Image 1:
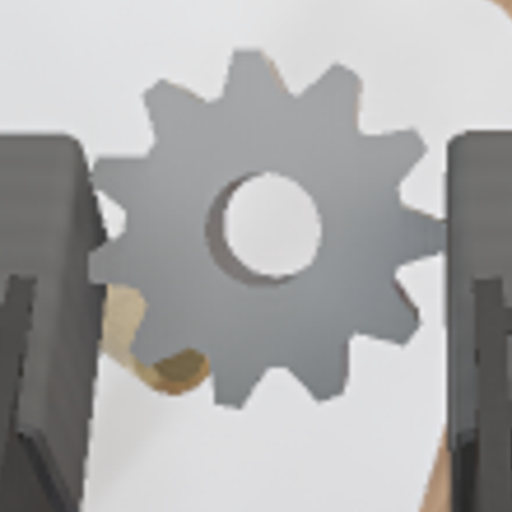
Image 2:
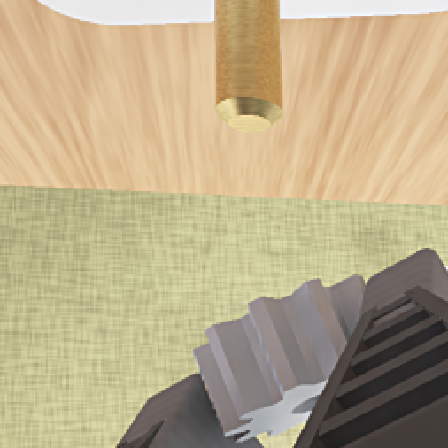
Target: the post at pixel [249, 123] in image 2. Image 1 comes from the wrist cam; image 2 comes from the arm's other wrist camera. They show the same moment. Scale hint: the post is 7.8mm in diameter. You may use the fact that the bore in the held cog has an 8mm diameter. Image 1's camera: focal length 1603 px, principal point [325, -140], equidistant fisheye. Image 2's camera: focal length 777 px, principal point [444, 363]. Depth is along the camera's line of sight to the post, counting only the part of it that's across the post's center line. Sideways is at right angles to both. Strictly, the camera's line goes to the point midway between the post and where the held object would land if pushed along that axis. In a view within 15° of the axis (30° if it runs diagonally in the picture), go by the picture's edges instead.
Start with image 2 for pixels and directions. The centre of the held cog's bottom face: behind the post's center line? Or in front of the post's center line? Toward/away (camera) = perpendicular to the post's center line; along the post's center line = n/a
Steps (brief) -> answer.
Image 2: leading end at [287, 322], post at [249, 123]
Image 1: leading end at [276, 224], post at [178, 355]
Let g be the gap along the axis, d the offset away from image 2's camera, and s the offset to the right in image 2
s ≈ 4.2 mm
In image 2 it looks 25.0 mm out along the axis: 0.91 g + 0.4 d - 0.01 s = 25.0
In image 1 it looks -12.5 mm across the axis (down is positive): -1.0 d + 0.07 s = -12.5
Solving: g = 21.9 mm, d = 12.8 mm
=> behind
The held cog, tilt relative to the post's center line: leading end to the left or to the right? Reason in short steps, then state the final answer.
Leading end at [287, 322]
10 mm back along its center line: [315, 390]
If it were straight, that would be at [289, 397]
The difference has a component of 26.1 px to the right
At about 7.75 px/mm, that's 26.1 / 7.75 = 3.4 mm
Its back end leans asin(3.4 / 10) = 20° that way, so its leading end points to the left
=> left
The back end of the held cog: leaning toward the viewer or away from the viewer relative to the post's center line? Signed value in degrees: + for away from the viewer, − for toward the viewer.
-9
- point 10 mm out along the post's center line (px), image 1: [206, 372]
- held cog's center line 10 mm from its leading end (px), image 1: [264, 229]
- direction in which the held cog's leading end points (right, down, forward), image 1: [0.05, 0.19, 0.98]
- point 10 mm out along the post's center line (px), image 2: [251, 205]
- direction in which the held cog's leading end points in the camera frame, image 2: [-0.40, -0.90, 0.18]
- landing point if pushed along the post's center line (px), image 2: [284, 165]
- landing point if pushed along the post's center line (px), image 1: [205, 208]
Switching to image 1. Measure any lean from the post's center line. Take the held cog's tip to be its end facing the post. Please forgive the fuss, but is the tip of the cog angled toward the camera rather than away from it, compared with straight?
No
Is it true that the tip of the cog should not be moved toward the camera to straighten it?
No
